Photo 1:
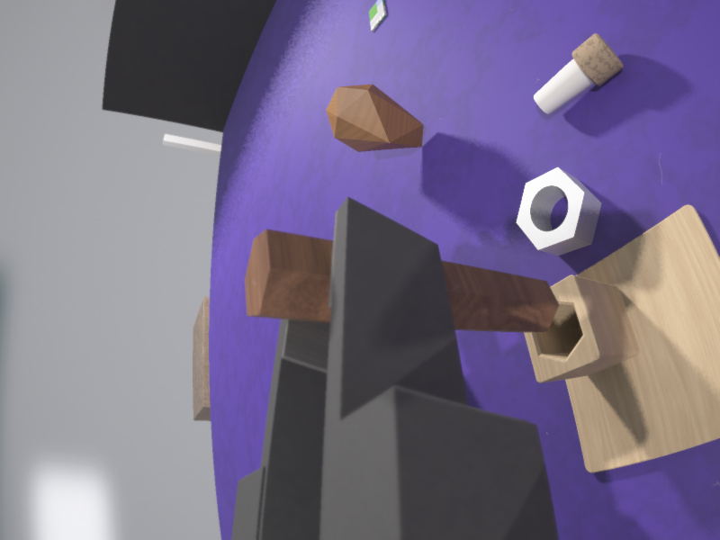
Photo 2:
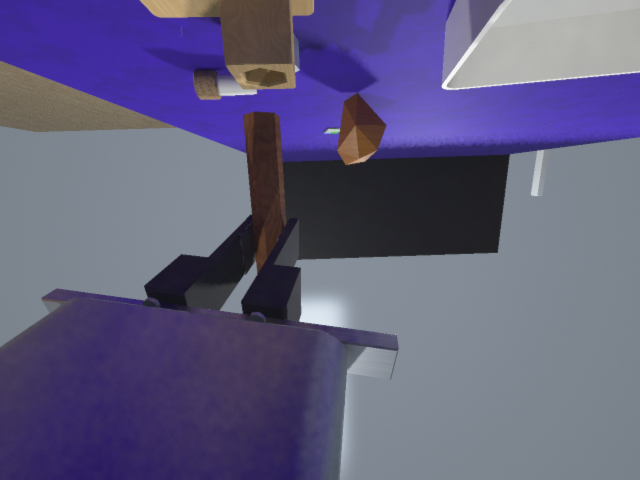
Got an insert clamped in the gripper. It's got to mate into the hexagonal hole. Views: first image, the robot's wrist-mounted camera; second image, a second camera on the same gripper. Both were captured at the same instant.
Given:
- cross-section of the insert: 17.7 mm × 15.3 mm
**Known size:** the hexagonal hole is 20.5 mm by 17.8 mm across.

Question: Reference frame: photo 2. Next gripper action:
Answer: Roll the insert 10° clockwise, as seen from its back end. Shift the insert 2 mm to the right and 7 mm toward the viewer. Then slide it straight in.
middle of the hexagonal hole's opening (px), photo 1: [556, 330]
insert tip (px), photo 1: [535, 307]
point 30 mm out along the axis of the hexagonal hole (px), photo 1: [500, 328]
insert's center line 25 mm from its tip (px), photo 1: [482, 301]
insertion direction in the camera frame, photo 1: [0.86, 0.13, 0.49]
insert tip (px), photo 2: [261, 115]
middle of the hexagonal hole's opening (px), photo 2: [264, 78]
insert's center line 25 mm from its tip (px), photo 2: [265, 169]
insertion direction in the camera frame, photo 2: [-0.03, -0.97, -0.22]
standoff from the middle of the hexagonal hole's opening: 14 mm
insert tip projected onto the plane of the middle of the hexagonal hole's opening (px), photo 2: [259, 83]
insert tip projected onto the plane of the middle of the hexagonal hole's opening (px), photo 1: [558, 309]
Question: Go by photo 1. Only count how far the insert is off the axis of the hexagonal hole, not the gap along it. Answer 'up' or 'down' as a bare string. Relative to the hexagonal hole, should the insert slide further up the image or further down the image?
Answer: down
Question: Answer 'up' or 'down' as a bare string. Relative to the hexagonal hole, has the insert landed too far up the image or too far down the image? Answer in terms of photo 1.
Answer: up
